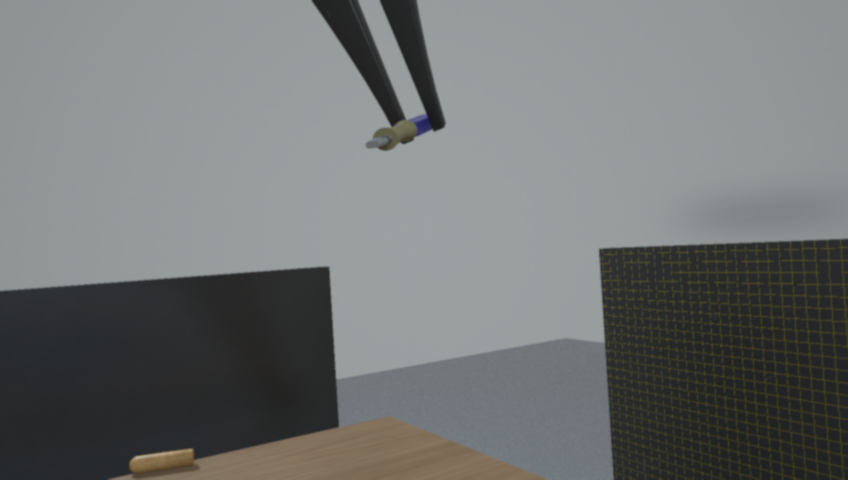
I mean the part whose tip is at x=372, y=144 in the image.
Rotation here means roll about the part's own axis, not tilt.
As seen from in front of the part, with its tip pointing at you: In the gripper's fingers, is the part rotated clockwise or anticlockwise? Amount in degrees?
clockwise, 15°
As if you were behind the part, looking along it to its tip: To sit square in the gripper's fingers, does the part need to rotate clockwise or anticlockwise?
clockwise
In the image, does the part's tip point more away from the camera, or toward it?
toward
